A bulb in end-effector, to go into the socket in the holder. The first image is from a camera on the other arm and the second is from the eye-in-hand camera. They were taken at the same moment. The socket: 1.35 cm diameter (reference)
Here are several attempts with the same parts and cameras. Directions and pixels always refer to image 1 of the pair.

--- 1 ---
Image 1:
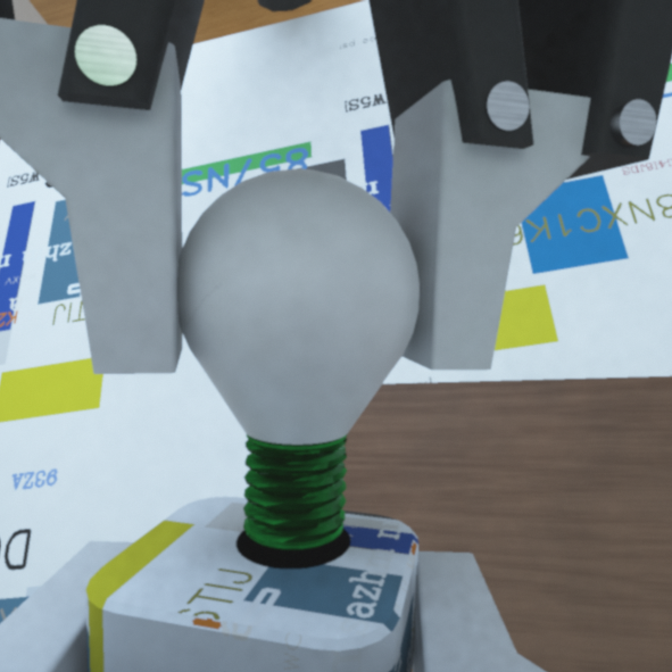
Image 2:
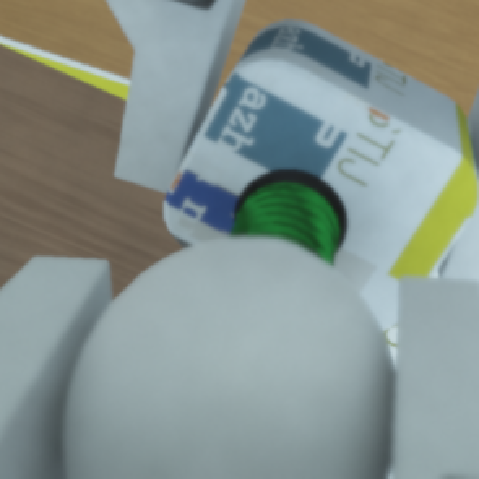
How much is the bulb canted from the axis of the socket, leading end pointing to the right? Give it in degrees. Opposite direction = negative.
-0.3
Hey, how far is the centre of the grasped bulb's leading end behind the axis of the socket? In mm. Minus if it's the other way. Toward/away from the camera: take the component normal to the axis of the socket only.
-0.2
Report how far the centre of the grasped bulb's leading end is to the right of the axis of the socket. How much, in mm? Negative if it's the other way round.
0.0

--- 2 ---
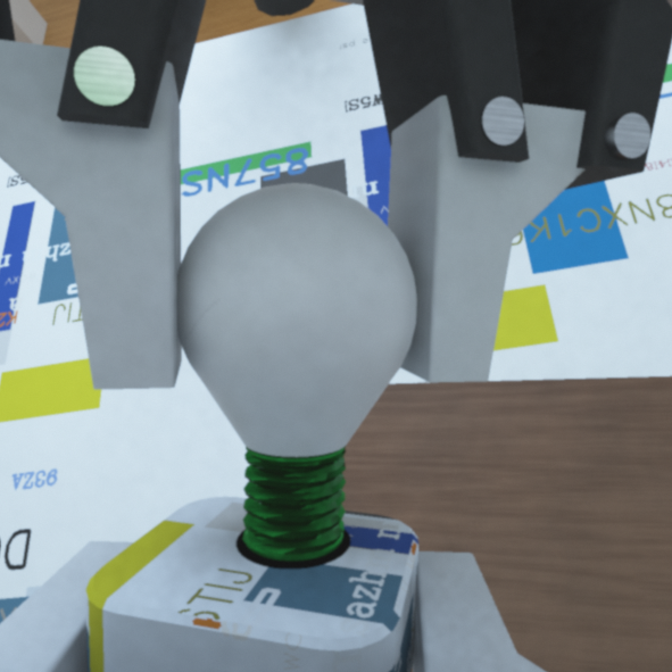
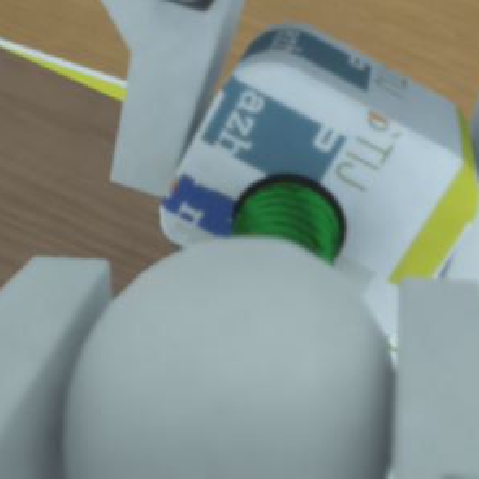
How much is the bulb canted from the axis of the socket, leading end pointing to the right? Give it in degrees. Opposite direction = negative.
0.0
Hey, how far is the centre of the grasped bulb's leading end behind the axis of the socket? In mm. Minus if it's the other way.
0.0
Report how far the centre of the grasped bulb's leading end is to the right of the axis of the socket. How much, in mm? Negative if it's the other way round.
0.0

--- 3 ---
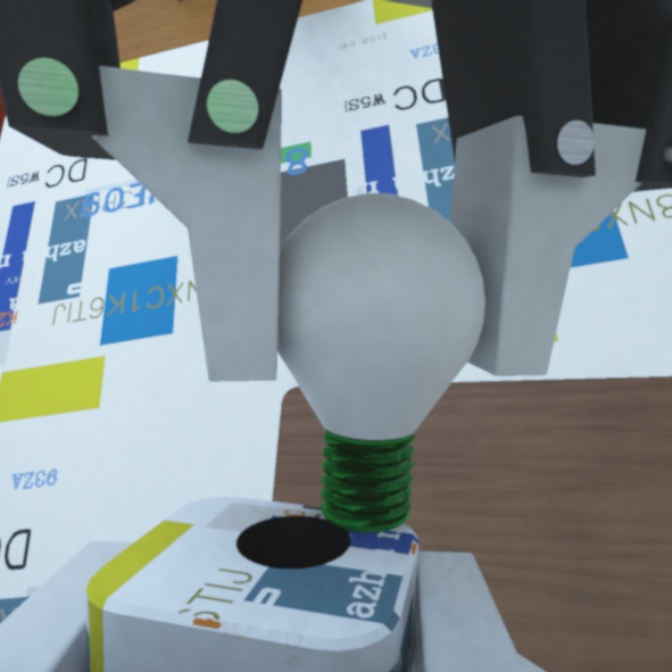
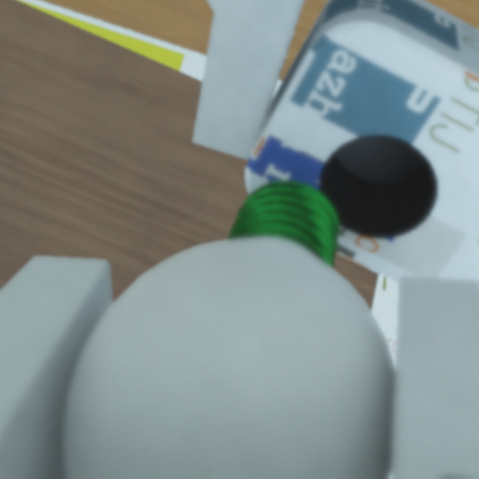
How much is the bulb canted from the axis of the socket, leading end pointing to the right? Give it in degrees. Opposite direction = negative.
-0.5
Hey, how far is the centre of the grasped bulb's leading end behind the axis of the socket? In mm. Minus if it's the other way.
+7.1
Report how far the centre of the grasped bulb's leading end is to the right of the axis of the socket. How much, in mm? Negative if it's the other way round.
+8.8

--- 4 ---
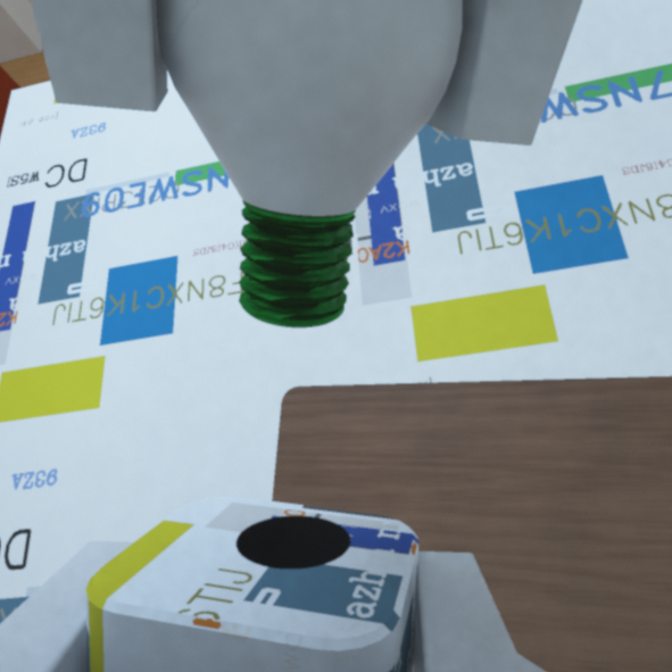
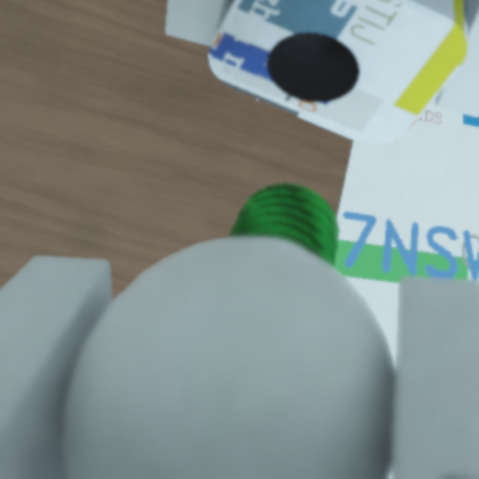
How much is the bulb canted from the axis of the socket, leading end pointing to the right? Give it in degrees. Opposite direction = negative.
-2.6
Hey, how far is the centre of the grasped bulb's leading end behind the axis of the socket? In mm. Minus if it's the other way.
-0.4
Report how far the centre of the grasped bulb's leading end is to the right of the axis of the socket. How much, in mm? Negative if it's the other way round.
-0.6

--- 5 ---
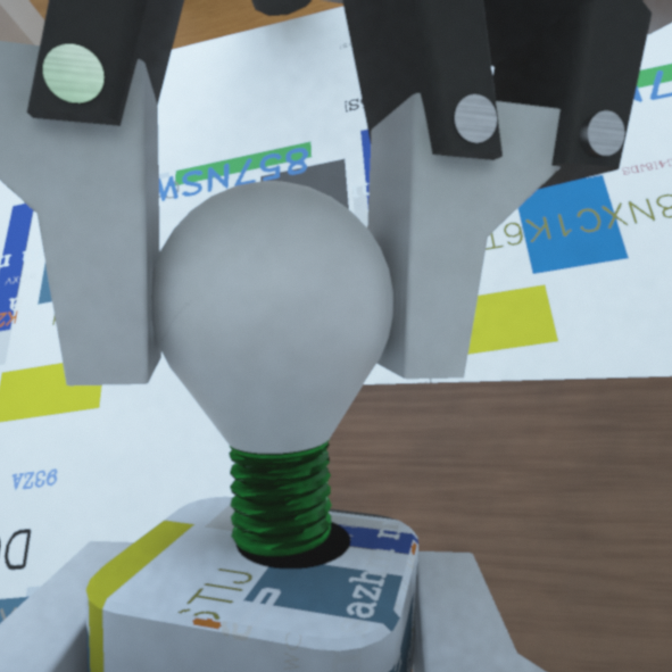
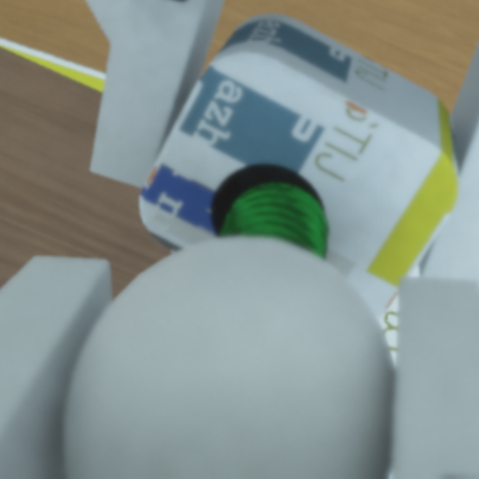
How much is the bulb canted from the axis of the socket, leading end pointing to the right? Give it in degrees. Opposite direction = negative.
+2.5
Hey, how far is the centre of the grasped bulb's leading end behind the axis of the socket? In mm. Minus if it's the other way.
+0.8
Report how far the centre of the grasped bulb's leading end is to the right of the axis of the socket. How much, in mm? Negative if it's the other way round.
-1.4
